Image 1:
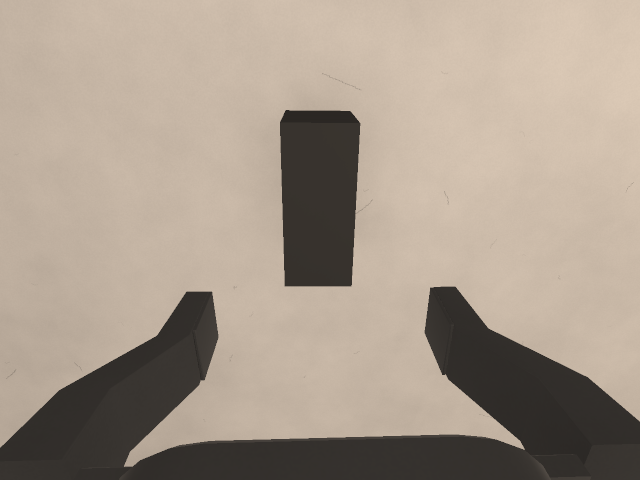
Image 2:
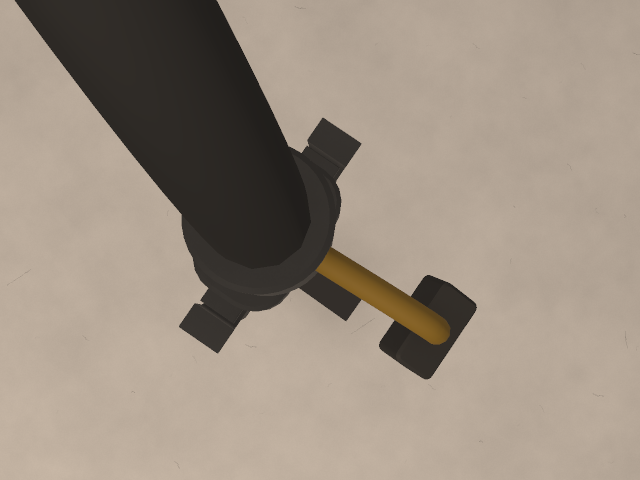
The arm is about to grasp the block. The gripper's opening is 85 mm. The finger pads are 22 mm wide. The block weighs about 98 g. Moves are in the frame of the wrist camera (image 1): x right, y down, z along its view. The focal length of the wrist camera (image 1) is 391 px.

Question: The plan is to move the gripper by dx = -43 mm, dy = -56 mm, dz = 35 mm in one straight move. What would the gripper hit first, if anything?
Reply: The block

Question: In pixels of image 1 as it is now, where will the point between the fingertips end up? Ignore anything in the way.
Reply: [234, 185]
